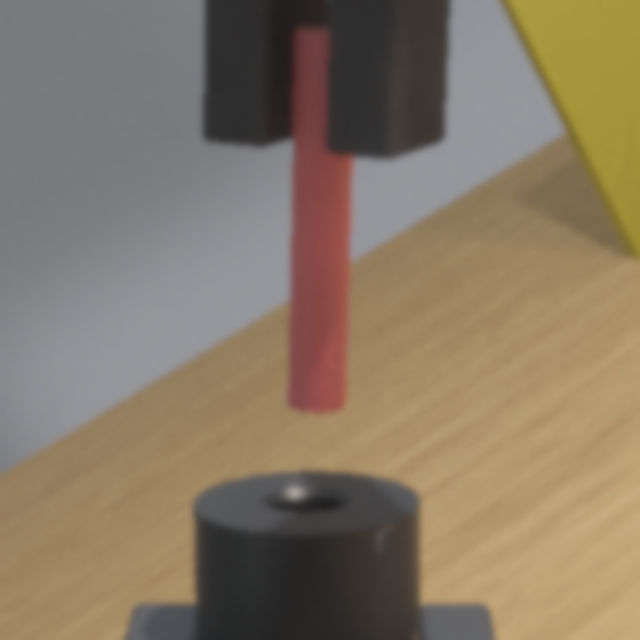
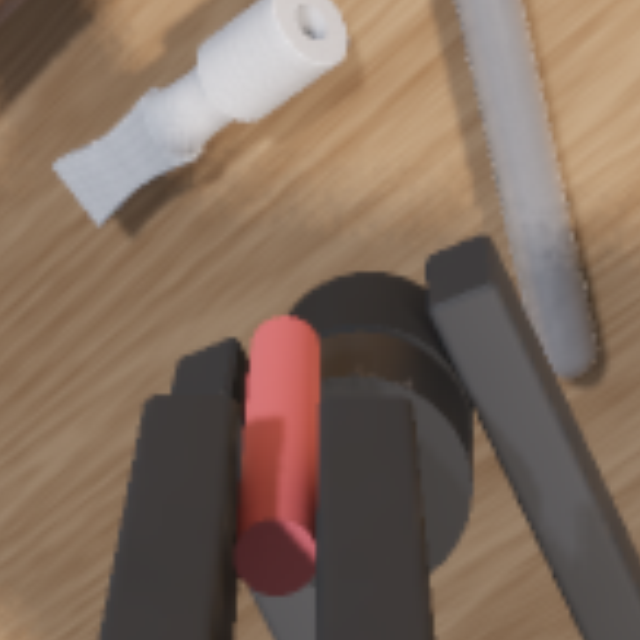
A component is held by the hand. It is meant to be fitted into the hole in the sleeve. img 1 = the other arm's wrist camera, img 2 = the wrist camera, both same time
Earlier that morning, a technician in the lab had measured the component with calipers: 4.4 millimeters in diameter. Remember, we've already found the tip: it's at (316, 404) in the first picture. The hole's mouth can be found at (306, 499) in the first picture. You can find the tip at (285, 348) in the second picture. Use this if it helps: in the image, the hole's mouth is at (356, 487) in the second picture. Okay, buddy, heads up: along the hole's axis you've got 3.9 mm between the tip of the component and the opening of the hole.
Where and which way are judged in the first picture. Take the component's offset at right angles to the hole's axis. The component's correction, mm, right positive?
-0.7 mm
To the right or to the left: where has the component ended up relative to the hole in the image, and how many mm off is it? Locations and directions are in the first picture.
To the right, 0.7 mm
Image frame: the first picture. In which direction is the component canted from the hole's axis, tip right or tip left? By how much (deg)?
2.1 deg left
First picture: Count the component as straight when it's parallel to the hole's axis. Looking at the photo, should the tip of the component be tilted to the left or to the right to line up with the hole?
To the right.
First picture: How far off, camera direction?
11.6 mm too far from the camera.
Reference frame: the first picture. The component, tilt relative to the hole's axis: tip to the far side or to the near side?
far side
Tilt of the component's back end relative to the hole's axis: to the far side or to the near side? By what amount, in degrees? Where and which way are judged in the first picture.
4.6 deg to the near side
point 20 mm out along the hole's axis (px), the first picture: (302, 204)
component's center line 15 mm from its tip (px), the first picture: (321, 204)
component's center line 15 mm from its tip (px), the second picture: (280, 452)
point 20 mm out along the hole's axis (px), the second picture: (337, 627)
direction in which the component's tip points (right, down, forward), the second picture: [0.03, -0.19, 0.98]
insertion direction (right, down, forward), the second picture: [0.10, -0.13, 0.99]
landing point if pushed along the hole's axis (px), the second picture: (290, 328)
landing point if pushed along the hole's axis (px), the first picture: (317, 456)
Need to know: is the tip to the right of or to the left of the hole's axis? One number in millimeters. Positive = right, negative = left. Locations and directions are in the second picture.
-6.2
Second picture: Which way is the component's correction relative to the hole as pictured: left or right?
Right
